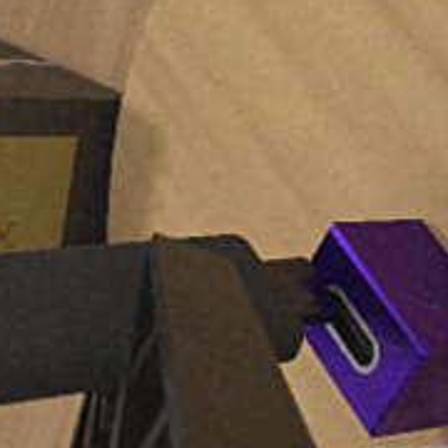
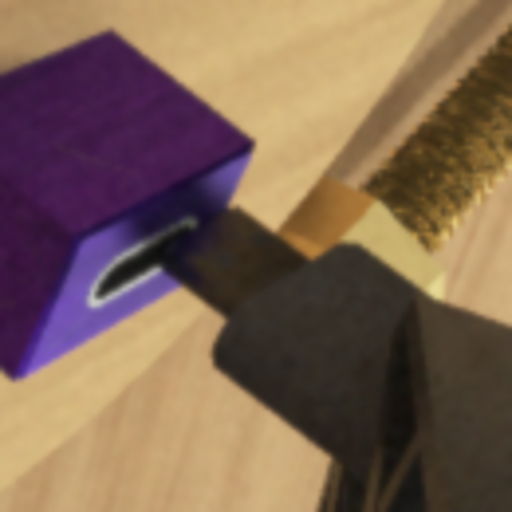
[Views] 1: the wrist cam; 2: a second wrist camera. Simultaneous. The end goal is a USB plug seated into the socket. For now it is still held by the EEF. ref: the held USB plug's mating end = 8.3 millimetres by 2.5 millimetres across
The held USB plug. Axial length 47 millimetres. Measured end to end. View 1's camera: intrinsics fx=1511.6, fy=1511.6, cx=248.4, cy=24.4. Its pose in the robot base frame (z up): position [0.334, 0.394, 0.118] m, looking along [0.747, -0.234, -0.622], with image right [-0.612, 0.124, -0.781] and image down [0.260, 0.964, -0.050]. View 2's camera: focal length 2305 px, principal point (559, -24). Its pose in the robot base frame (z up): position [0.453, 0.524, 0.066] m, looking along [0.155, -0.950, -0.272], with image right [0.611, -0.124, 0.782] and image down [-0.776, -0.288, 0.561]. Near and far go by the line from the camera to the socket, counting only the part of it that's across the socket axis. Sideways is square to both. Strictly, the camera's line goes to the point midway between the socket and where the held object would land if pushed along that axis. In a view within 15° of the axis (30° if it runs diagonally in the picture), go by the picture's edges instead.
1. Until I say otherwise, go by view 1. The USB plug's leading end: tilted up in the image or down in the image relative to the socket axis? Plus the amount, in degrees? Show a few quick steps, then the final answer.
Leading end at (319, 289)
30 mm back along its center line: (56, 319)
If it were straight, that would be at (60, 309)
The difference has a component of 9.6 px down in the image
At about 11.65 px/mm, that's 9.6 / 11.65 = 0.8 mm
Its rear end leans asin(0.8 / 30) = 2° that way, so its leading end points up in the image
Final answer: Up, 2°

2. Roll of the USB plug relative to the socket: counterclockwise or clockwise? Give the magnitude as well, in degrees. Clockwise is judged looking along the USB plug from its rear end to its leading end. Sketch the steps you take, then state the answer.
Across its leading end, its midline runs from (299, 260) to (340, 319)
Matched to the socket, that would run from (299, 260) to (340, 319)
So it's rolled about 0°
Final answer: 0°

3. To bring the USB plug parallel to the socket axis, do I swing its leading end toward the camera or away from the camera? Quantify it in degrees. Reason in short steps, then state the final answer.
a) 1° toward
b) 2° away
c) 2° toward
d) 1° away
If it were straight, the USB plug would be seen about 49° from end-on
It's seen about 51° from end-on
Its rear end leans 51 - 49 = 2° away from the camera, so its leading end points toward the camera
Final answer: b

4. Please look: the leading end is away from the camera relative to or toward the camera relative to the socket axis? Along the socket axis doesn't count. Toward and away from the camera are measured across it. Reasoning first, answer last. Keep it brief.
View 1: leading end at (319, 289), socket at (348, 328)
View 2: leading end at (197, 234), socket at (143, 261)
Let g be the gap along the axis, d the offset away from view 1's camera, and s the offset downward in view 1
s ≈ -4.0 mm
In view 1 it looks 2.4 mm out along the axis: 0.74 g + 0.67 d + 0.01 s = 2.4
In view 2 it looks -3.3 mm across the axis (down is positive): -1.0 d - 0.01 s = -3.3
Solving: g = 0.3 mm, d = 3.3 mm
Final answer: Away
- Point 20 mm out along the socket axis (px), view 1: (181, 345)
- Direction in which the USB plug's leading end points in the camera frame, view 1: [0.80, 0.02, 0.60]
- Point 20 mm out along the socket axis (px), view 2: (393, 464)
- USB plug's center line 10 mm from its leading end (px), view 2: (319, 326)
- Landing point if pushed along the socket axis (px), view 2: (194, 233)
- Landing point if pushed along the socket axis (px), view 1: (321, 289)

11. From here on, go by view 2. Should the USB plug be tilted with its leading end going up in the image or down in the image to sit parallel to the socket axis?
Up

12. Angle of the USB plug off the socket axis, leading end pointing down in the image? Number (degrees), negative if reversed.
+2

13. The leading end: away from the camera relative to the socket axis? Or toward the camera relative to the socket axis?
Away

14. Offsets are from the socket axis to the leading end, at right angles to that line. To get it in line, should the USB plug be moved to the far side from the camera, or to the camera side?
To the camera side, 4.1 mm.
